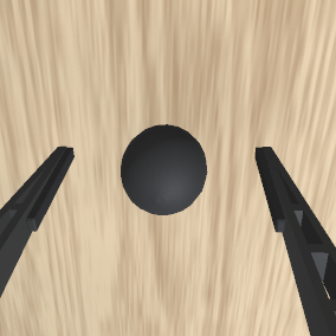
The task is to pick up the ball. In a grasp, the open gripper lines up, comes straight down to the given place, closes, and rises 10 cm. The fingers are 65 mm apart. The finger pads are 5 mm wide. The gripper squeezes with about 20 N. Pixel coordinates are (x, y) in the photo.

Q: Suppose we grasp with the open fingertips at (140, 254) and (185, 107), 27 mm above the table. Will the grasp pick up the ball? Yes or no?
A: No
